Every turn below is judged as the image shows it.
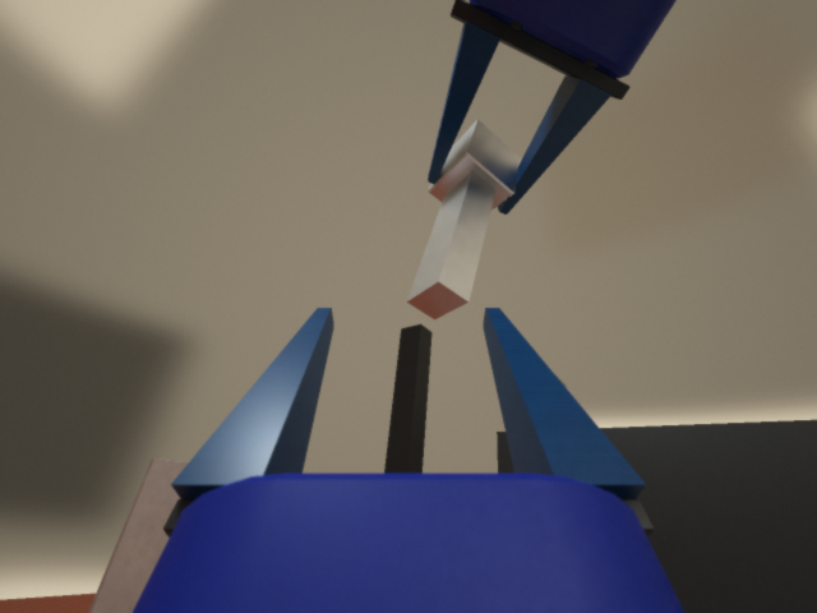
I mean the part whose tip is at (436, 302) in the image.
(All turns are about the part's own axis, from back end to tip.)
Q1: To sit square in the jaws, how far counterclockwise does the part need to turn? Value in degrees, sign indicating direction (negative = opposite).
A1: 15
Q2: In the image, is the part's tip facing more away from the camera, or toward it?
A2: Toward
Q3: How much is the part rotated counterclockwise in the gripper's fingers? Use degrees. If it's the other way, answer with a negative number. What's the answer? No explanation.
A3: -15
